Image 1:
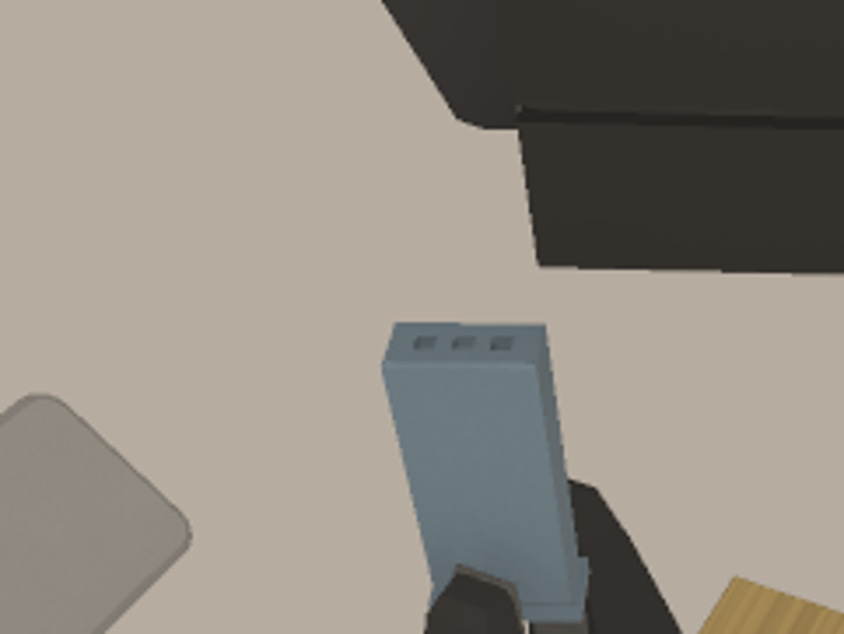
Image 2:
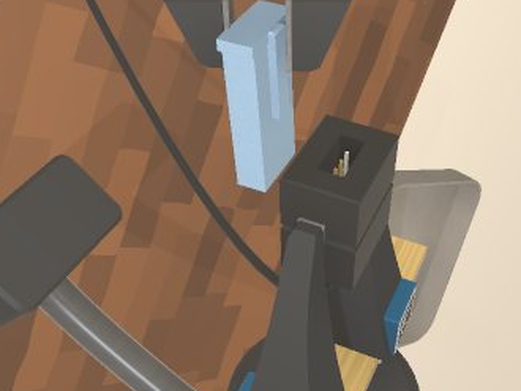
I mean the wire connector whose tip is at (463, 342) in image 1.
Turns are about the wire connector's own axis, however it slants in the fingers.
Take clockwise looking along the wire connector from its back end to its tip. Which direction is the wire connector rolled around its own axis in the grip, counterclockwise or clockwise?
Clockwise

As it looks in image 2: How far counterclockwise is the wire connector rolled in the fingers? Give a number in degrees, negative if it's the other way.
-23

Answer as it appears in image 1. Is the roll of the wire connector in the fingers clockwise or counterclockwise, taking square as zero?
Counterclockwise

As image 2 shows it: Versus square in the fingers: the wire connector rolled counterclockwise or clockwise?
Clockwise
